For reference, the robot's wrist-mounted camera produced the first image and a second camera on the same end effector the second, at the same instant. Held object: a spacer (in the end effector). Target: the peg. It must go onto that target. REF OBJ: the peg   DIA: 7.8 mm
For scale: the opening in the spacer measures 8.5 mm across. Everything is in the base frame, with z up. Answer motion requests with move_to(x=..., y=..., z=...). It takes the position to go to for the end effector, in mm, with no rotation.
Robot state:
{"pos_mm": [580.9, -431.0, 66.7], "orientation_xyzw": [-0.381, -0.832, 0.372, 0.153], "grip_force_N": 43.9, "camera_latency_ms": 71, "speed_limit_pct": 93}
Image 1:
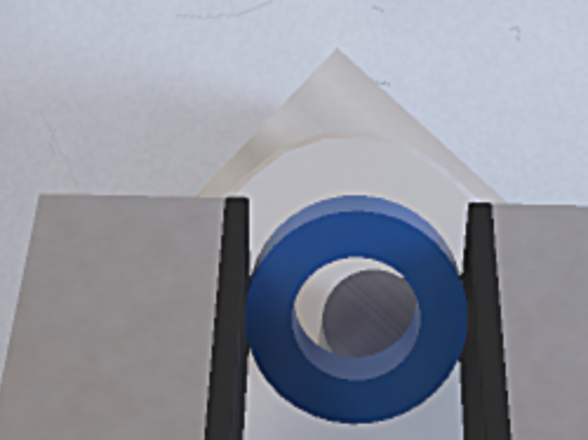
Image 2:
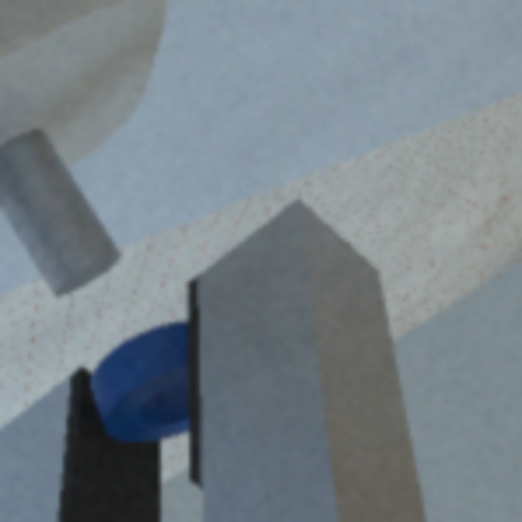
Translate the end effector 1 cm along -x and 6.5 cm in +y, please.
move_to(x=570.9, y=-366.0, z=66.7)
